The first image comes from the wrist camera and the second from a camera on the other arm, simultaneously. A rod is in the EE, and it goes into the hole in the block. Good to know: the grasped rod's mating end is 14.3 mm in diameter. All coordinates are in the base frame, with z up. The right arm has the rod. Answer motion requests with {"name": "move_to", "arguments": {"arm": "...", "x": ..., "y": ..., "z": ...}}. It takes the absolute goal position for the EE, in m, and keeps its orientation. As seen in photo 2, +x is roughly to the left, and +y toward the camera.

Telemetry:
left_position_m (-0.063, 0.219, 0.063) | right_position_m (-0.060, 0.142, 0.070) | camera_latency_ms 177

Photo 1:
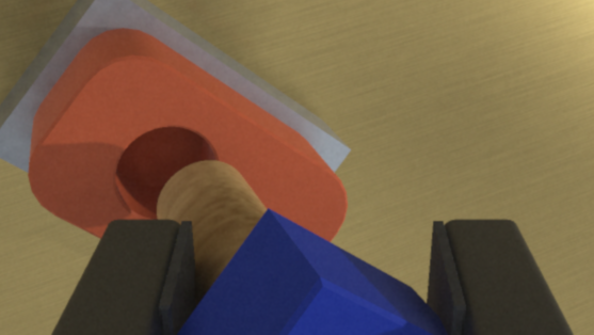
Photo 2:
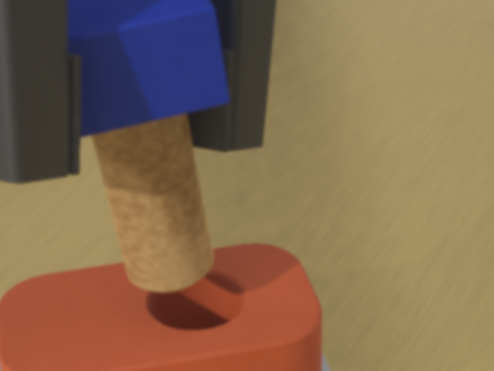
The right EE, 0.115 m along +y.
{"name": "move_to", "arguments": {"arm": "right", "x": -0.060, "y": 0.257, "z": 0.070}}
